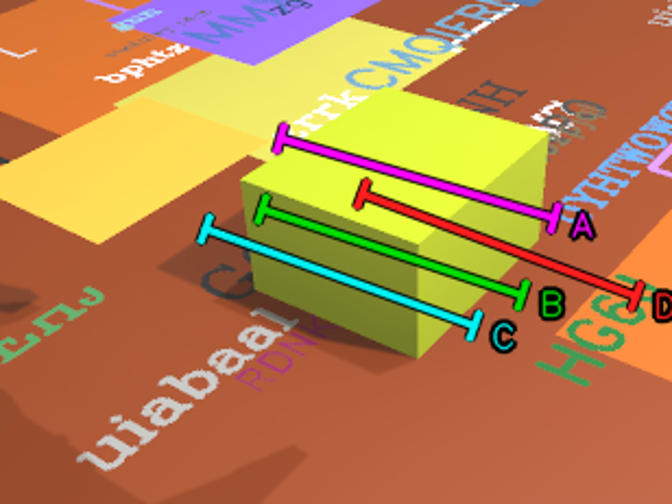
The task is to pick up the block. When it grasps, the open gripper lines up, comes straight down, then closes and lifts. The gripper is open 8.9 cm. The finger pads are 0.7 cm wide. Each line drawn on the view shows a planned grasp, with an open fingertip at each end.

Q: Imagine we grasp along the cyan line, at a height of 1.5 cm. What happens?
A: It's held firmly, and lifts cleanly.
